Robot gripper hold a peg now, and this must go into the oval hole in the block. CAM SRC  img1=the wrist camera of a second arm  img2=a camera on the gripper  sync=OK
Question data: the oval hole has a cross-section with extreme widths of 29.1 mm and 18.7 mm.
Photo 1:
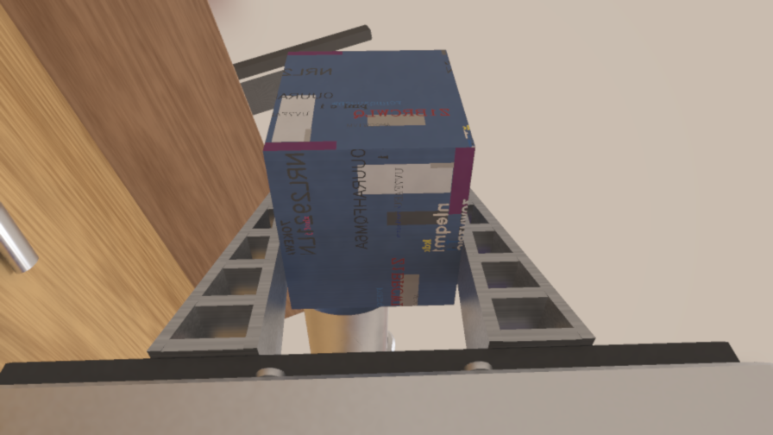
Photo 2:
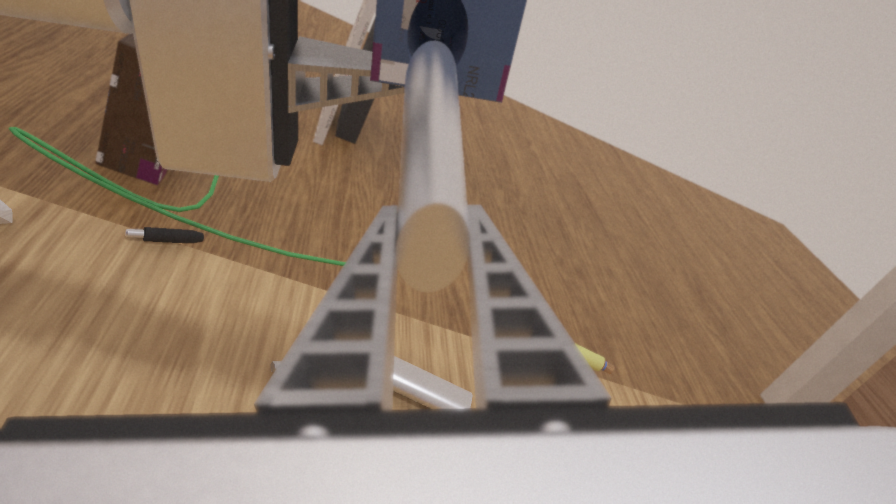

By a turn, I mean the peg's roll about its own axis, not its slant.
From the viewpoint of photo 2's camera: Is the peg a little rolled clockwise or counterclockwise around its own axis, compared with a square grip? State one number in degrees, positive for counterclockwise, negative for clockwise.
-7
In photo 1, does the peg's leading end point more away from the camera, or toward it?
Toward
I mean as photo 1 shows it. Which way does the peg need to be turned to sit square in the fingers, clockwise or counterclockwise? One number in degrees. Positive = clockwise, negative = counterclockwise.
7
